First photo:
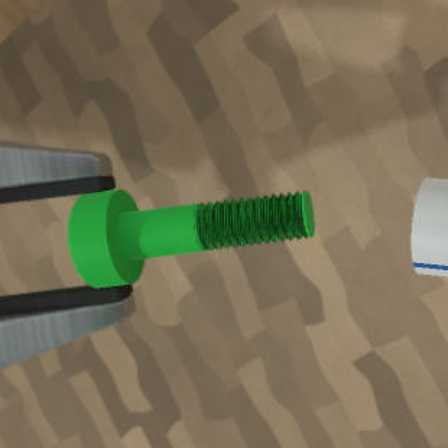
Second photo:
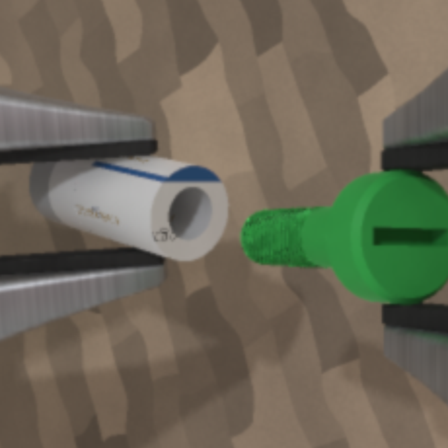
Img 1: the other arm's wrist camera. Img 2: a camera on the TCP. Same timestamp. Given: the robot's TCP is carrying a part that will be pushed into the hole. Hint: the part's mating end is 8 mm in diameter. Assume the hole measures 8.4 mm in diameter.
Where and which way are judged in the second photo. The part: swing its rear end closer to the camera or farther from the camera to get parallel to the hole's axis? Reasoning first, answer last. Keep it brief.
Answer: Tip at x=264, y=237
30 mm back along its center line: x=384, y=237
If it were straight, that would be at x=428, y=280
The difference has a component of 44.2 px closer to the camera
At about 5.31 px/mm, that's 44.2 / 5.31 = 8.3 mm
Its rear end leans asin(8.3 / 30) = 16° that way, so its tip points farther from the camera
So: farther

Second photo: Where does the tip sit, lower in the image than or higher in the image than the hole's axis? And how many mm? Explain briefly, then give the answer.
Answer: Tip at x=264, y=237, hole at x=190, y=213
Gap along the axis ≈ 18.5 mm
Pushed straight in, it lands at x=184, y=216
Its miss has a component of 4.2 px down in the image
Scale that way ≈ 6.48 px/mm
Offset = 4.2 / 6.48 = 0.6 mm
So: 0.6 mm lower

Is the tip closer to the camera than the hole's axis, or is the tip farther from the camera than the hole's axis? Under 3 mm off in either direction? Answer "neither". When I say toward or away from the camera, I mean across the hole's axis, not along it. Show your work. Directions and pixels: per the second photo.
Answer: The second photo: tip at x=264, y=237, hole at x=190, y=213
The first photo: tip at x=310, y=213, hole at x=423, y=225
Let g be the gap along the axis, d the offset away from the second photo's camera, and s the offset downward in the second photo
s ≈ 0.6 mm
In the second photo it looks 10.8 mm out along the axis: 0.63 g + 0.78 d = 10.8
In the first photo it looks 18.3 mm out along the axis: 0.97 g - 0.21 d + 0.08 s = 18.3
Solving: g = 18.6 mm, d = -1.2 mm
So: neither
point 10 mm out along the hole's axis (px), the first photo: x=362, y=220
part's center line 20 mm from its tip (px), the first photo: x=185, y=229
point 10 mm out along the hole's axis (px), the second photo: x=231, y=224
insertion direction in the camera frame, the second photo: [-0.70, -0.15, 0.69]
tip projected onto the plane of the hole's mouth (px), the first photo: x=422, y=223
